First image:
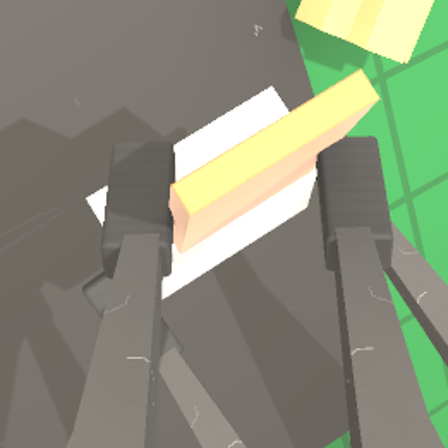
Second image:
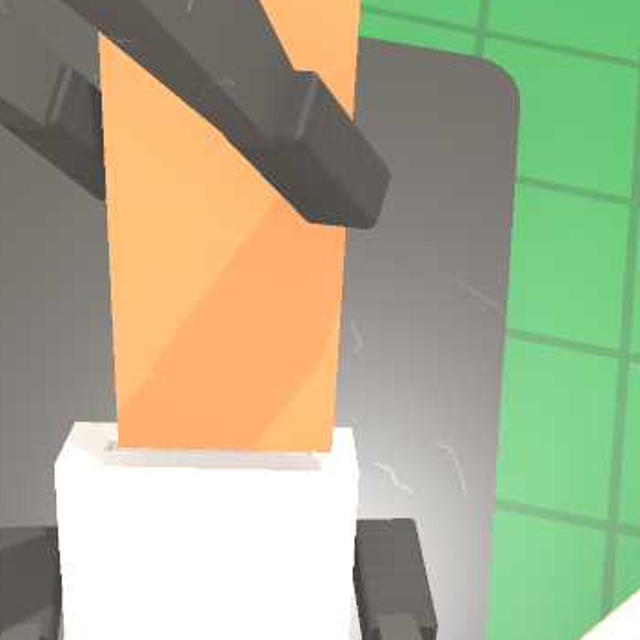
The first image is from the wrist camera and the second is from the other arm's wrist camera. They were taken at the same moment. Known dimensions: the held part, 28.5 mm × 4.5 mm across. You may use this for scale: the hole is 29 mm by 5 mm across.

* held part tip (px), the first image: (239, 202)
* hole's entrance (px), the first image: (205, 178)
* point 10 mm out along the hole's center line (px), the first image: (203, 165)
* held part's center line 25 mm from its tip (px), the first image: (250, 184)
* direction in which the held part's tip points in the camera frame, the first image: [-0.14, 0.21, 0.97]
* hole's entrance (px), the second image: (209, 445)
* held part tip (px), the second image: (225, 442)
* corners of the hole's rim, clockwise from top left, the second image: (111, 437), (310, 442), (311, 454), (106, 449)
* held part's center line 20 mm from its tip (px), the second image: (226, 301)
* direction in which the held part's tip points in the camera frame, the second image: [-0.02, 0.85, 0.53]
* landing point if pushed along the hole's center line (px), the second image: (225, 467)
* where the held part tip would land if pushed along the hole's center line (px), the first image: (239, 206)
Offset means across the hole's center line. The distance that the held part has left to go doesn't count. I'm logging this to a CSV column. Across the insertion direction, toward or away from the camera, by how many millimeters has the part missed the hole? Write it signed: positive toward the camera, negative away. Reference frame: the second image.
8.2
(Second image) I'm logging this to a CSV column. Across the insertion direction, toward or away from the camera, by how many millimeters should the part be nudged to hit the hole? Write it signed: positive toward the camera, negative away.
-8.2
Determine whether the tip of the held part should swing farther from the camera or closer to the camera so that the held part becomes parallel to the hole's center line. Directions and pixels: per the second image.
closer
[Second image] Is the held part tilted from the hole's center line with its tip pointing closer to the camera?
no
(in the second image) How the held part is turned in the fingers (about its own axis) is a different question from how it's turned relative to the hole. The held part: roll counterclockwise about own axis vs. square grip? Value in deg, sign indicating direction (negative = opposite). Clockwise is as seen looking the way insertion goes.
30.9
